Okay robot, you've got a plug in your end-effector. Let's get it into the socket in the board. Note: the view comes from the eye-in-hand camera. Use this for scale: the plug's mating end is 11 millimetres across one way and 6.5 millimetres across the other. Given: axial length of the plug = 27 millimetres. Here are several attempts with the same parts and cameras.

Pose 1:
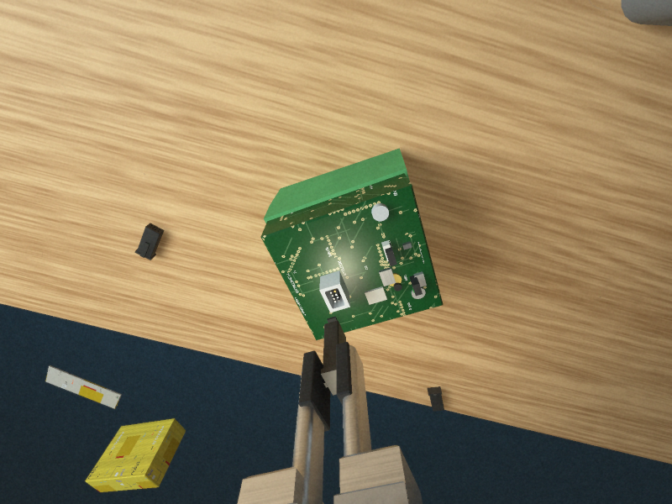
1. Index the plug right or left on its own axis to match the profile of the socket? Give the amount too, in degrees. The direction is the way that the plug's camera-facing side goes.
0.0 degrees
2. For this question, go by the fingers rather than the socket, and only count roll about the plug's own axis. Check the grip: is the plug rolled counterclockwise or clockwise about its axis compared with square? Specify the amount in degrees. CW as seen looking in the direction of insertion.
0.0 degrees
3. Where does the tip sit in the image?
(335, 330)

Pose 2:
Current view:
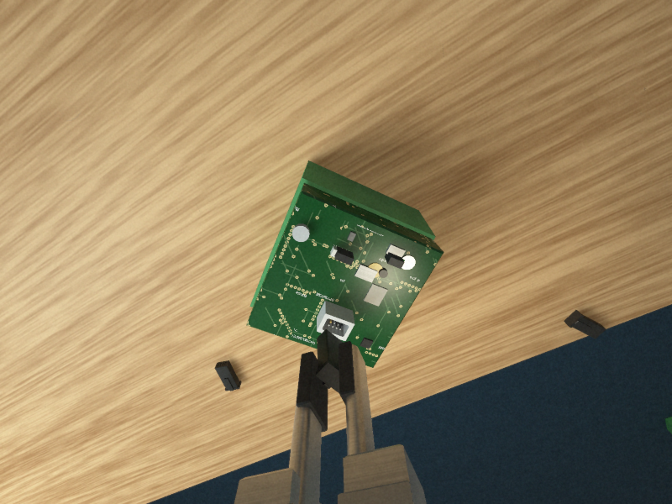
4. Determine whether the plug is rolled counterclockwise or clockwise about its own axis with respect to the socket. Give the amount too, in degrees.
18.2 degrees clockwise
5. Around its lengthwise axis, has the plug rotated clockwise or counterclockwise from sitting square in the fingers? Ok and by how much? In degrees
28.2 degrees counterclockwise
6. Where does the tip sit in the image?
(330, 340)

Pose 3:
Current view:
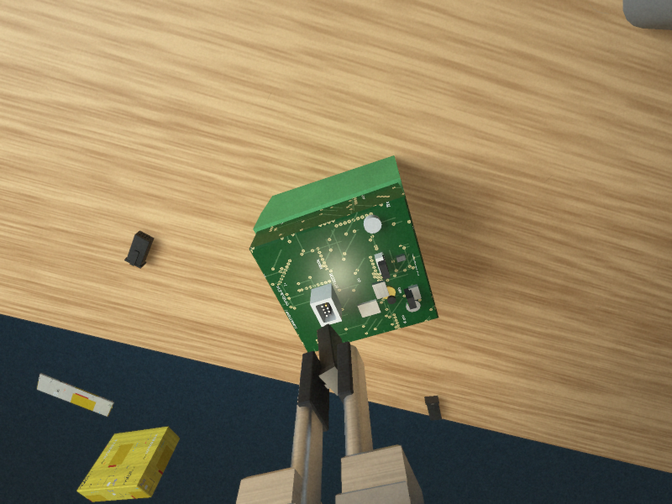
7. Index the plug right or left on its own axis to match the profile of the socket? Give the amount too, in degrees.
12.5 degrees right
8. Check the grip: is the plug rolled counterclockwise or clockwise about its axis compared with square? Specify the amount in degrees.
12.7 degrees counterclockwise
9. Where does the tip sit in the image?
(329, 334)

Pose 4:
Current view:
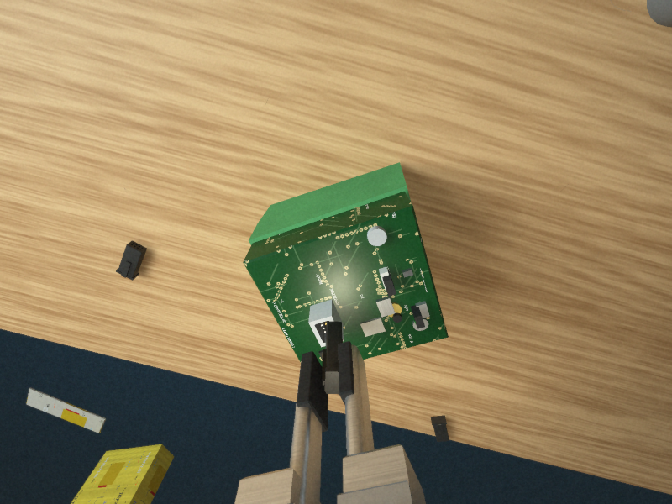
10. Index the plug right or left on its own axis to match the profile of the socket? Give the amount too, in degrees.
23.4 degrees left
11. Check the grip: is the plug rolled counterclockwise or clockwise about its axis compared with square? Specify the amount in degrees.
23.4 degrees clockwise
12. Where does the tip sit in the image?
(333, 330)

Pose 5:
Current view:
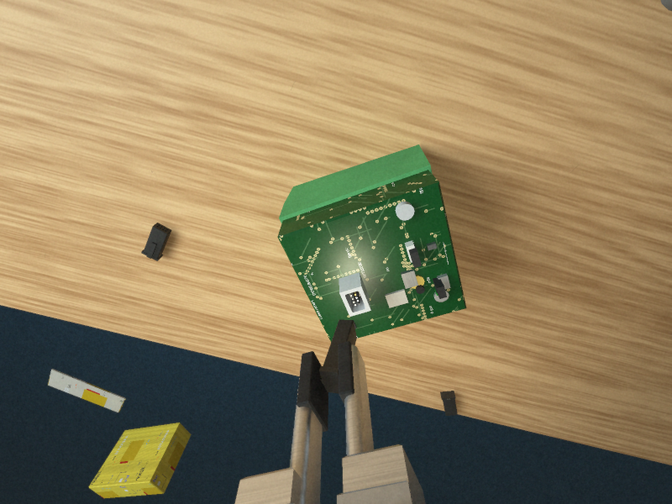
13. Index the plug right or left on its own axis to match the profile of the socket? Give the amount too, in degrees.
9.6 degrees left
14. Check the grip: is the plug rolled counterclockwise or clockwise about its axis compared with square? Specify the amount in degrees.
9.7 degrees clockwise
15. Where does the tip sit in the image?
(348, 328)
